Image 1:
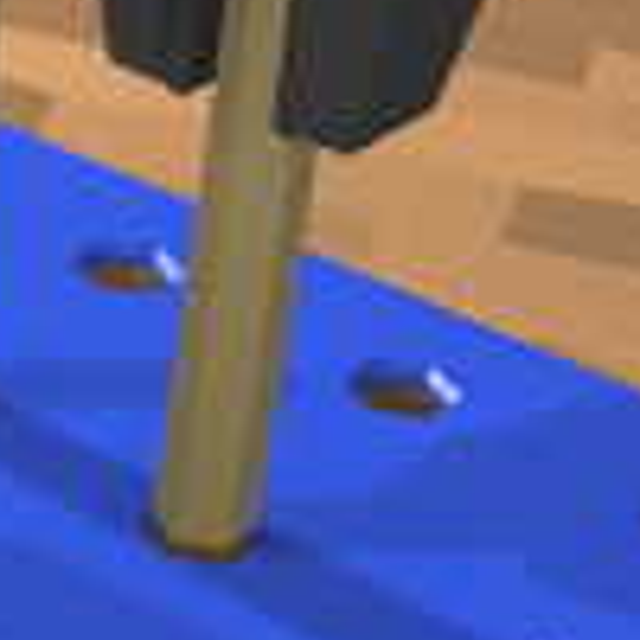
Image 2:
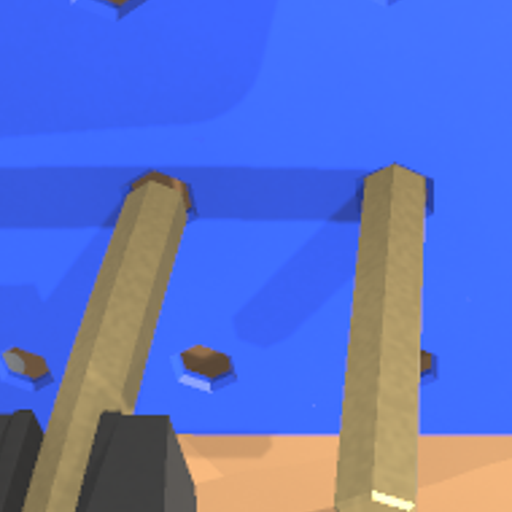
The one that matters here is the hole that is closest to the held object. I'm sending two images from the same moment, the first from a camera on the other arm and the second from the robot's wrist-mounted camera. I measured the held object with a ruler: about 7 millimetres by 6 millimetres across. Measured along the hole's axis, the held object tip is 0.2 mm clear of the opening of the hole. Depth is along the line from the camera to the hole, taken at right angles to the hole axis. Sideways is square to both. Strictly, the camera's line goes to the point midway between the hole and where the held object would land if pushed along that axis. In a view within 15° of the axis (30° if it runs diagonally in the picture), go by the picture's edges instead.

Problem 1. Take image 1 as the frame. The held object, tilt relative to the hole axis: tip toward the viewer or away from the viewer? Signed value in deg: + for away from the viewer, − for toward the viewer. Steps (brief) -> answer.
Tip at (203, 526)
30 mm back along its center line: (266, 118)
If it were straight, that would be at (265, 119)
The difference has a component of 1.3 px away from the viewer
At about 6.67 px/mm, that's 1.3 / 6.67 = 0.2 mm
Its rear end leans asin(0.2 / 30) = 0° that way
=> 0
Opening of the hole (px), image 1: (202, 528)
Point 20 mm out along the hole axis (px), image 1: (243, 264)
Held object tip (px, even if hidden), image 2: (158, 203)
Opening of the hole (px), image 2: (159, 202)
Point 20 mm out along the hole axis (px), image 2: (113, 340)
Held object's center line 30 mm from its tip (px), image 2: (88, 428)
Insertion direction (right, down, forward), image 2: [-0.02, -0.75, 0.66]
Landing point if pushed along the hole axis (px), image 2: (158, 202)
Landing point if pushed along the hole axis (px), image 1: (202, 528)
